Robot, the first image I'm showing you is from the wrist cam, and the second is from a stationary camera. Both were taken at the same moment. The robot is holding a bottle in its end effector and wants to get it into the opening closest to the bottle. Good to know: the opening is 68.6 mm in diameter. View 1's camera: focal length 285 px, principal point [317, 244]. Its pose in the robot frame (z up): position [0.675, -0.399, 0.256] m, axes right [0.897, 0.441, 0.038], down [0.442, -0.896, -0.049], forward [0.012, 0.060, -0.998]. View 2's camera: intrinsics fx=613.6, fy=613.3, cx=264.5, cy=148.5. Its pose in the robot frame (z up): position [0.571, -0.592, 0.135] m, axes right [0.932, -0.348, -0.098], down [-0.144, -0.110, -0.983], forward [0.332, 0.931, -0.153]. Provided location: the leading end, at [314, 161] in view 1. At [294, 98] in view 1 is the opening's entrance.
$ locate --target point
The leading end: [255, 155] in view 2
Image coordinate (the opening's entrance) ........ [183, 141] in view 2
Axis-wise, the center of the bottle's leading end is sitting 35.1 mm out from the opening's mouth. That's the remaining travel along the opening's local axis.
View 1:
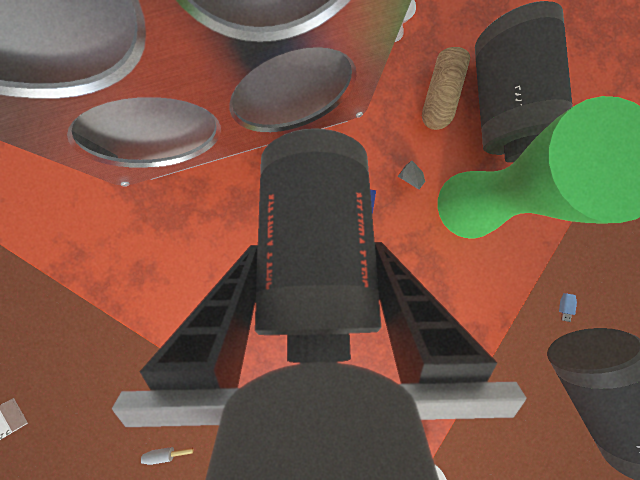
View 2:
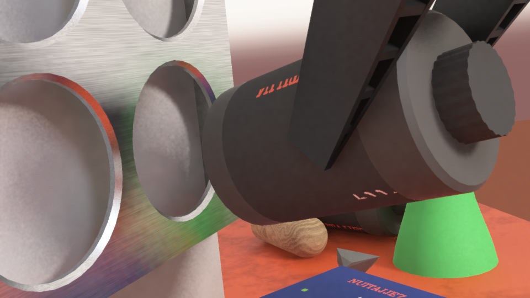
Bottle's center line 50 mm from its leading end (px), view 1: [316, 243]
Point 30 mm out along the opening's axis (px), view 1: [310, 148]
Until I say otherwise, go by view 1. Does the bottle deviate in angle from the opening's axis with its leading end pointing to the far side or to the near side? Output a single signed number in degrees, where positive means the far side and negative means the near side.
16
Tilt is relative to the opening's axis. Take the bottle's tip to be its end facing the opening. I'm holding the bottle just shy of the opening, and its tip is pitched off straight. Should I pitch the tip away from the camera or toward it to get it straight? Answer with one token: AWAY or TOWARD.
TOWARD
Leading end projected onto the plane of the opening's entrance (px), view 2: [186, 156]
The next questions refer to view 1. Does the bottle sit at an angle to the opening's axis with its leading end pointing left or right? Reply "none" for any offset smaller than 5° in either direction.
Right
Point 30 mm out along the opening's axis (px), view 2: [242, 139]
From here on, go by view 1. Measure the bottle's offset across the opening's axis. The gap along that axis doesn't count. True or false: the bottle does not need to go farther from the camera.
True
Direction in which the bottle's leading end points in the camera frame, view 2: [-0.69, 0.20, 0.70]
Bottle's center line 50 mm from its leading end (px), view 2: [346, 129]
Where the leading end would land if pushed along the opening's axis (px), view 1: [296, 104]
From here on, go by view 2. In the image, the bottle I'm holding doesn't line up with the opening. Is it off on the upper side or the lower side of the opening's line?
lower
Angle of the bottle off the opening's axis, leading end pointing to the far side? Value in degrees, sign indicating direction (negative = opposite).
19
